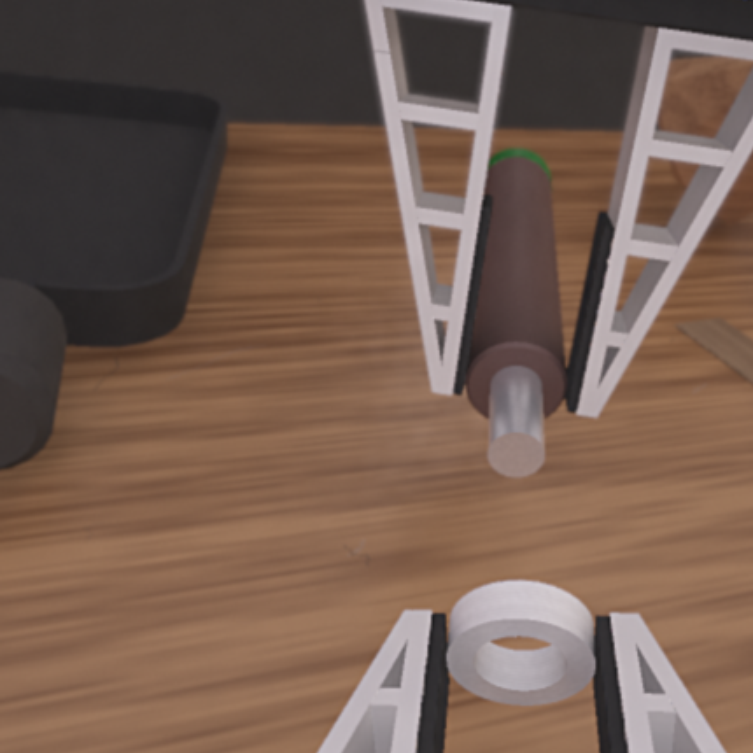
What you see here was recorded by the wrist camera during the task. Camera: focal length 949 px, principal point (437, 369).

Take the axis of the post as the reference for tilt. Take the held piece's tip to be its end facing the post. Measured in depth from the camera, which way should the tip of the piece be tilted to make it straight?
Away from the camera
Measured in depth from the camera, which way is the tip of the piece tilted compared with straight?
Toward the camera
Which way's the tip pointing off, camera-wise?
Toward the camera.
